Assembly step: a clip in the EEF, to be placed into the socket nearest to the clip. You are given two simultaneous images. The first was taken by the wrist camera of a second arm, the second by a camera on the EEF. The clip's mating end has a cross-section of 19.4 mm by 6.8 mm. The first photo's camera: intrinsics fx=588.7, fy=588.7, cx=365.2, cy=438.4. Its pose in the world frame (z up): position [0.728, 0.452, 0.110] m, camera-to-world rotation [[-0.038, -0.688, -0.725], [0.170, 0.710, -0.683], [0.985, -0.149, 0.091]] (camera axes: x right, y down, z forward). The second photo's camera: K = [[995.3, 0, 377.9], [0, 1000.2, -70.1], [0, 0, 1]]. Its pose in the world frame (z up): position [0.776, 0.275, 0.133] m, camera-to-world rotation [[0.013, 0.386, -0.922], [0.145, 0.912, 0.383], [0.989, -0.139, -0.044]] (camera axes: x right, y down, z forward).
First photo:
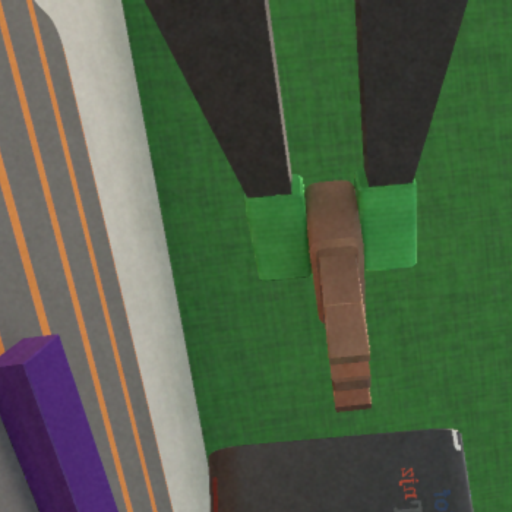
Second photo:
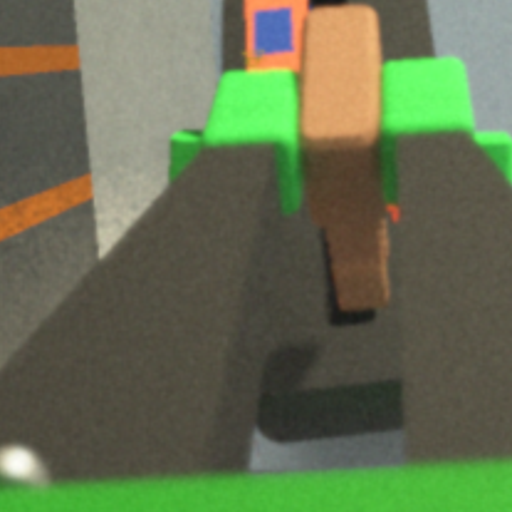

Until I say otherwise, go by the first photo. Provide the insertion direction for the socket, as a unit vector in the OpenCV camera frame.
[0.11, 0.96, -0.26]

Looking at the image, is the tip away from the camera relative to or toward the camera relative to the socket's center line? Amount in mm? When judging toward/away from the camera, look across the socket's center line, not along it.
toward, 4.2 mm

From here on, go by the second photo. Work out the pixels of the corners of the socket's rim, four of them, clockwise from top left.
[318, 202], [365, 196], [376, 322], [326, 328]

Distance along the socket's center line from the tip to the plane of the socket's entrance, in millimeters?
13.1 mm

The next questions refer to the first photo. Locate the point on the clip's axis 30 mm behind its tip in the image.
[336, 259]

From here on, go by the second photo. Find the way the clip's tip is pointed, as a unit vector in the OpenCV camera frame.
[0.07, 0.78, 0.62]

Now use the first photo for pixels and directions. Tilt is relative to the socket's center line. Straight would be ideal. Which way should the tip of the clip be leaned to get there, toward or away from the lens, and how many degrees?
Away from the lens, 13°

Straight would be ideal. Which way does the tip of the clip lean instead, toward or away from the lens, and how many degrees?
Toward the lens, 13°

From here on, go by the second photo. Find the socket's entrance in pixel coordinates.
[346, 259]

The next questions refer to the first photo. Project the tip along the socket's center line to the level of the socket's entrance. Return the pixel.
[359, 457]

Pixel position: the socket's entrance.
[339, 464]

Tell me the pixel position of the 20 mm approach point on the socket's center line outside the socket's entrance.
[329, 360]

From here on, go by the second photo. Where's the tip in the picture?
[363, 253]

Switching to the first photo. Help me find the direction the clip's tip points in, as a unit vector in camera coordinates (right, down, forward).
[0.11, 0.88, -0.46]

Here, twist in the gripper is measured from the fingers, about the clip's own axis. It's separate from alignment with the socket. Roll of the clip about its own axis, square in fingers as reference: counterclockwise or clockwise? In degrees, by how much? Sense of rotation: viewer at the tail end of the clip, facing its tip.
0 degrees

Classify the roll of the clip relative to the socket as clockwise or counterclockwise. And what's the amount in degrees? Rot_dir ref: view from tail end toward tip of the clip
clockwise, 3 degrees

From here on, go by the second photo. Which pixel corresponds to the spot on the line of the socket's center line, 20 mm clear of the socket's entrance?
[334, 208]

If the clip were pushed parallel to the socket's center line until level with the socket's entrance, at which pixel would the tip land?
[369, 285]

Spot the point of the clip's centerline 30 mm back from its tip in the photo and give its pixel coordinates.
[344, 118]

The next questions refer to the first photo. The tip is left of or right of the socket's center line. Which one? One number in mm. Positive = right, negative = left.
3.6

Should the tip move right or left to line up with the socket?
left

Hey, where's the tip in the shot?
[351, 385]
